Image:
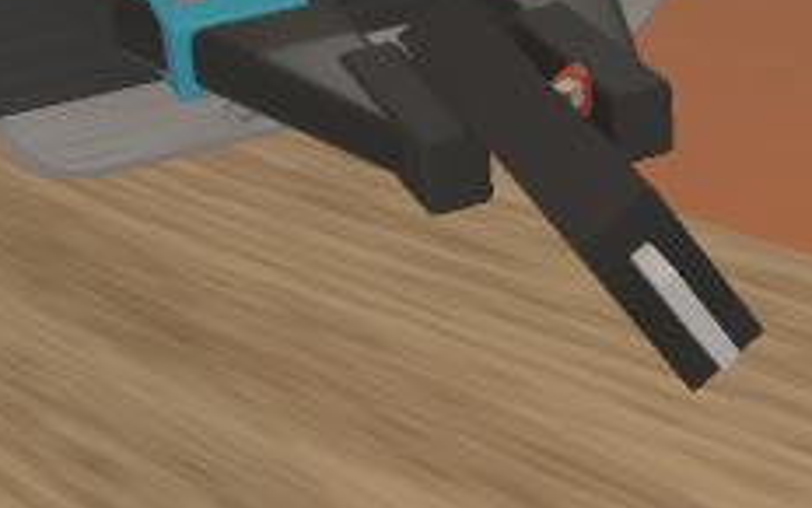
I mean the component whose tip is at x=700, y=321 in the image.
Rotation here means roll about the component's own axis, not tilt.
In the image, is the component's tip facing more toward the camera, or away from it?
Toward

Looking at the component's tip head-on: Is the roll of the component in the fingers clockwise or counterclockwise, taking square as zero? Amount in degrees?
Counterclockwise, 30 deg

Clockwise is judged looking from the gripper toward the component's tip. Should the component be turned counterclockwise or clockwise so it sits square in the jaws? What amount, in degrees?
Counterclockwise, 30 deg
